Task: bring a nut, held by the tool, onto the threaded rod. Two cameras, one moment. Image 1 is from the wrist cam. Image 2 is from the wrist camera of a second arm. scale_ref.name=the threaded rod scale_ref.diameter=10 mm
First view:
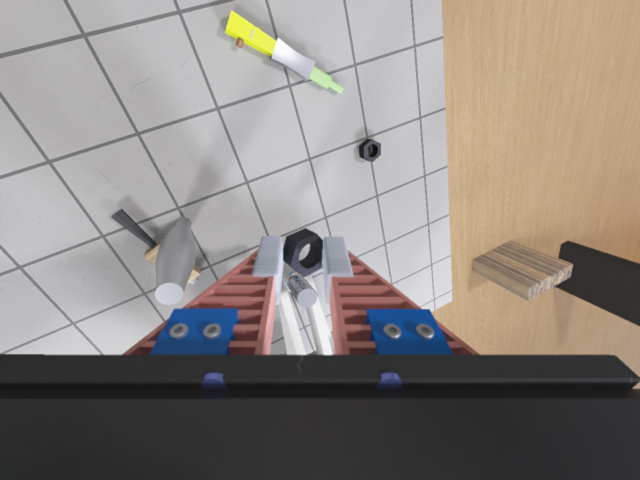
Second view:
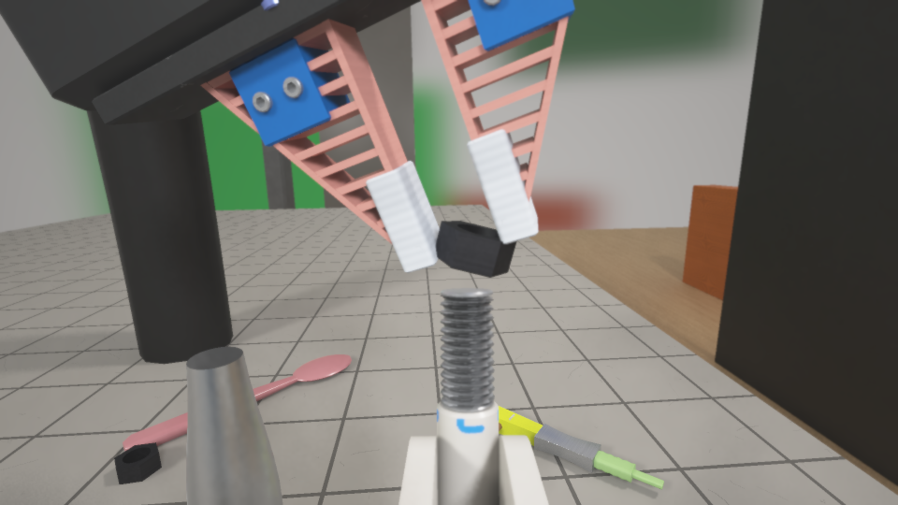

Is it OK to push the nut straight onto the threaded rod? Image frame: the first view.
Not yet. Tilt the nut's rear end 17° to the left and 9° toward the top of the picture, pivoting on its leading end. Shift the nut 5.0 mm to the right and 23.9 mm toward the bottom of the picture. Then guide it straight on.
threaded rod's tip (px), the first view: (307, 298)
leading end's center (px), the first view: (299, 248)
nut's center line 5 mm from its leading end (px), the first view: (305, 252)
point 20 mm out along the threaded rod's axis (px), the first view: (322, 317)
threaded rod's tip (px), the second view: (466, 290)
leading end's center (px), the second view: (470, 264)
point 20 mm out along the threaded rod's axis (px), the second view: (465, 180)
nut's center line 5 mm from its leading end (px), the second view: (475, 244)
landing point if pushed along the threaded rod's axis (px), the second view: (470, 281)
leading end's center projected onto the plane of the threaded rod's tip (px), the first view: (296, 247)
